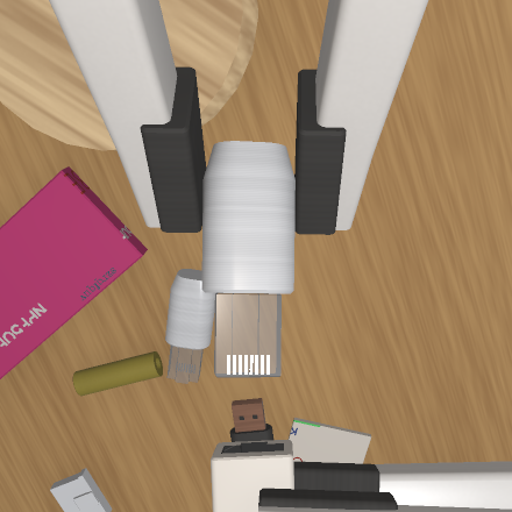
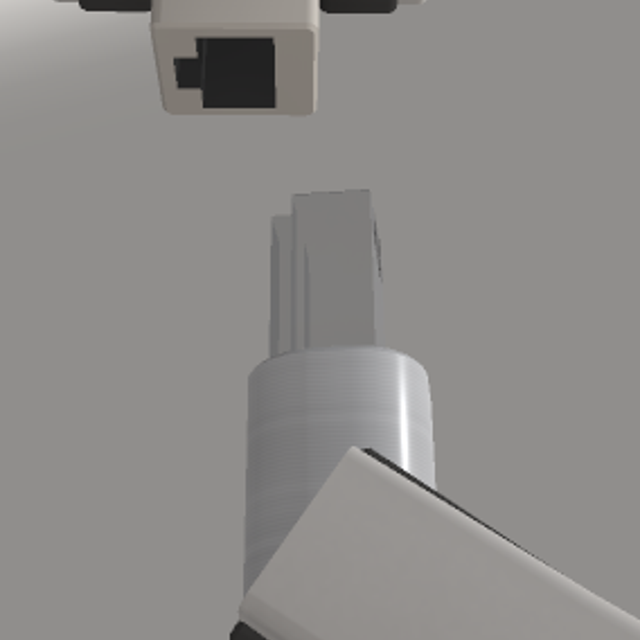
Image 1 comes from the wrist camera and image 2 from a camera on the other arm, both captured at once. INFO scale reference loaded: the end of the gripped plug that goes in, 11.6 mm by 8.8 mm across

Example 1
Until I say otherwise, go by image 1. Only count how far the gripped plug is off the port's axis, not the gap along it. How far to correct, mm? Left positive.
-1 mm
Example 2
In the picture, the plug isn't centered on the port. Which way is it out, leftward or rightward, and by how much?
Leftward, 1 mm
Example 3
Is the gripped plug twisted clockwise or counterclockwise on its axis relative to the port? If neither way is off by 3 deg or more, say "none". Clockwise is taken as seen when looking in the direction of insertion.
counterclockwise
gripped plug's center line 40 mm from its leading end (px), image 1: (249, 155)
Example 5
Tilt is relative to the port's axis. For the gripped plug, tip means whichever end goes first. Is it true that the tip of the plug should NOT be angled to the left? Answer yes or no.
yes
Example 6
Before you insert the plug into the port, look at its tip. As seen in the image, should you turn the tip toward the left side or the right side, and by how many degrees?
The right side, 3 degrees
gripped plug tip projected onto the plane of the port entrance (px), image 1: (250, 459)
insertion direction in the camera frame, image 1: [0.04, 1.00, 0.01]
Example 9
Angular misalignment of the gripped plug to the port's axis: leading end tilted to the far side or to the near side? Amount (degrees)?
0 deg
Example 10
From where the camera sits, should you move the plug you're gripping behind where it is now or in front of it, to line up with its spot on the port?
Behind
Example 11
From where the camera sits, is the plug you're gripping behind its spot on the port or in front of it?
In front
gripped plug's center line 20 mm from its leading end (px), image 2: (341, 445)
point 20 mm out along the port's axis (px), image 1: (248, 346)
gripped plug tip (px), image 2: (338, 224)
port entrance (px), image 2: (237, 74)
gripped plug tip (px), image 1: (246, 375)
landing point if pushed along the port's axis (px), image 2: (337, 75)
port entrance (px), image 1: (253, 448)
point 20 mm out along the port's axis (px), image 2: (230, 272)
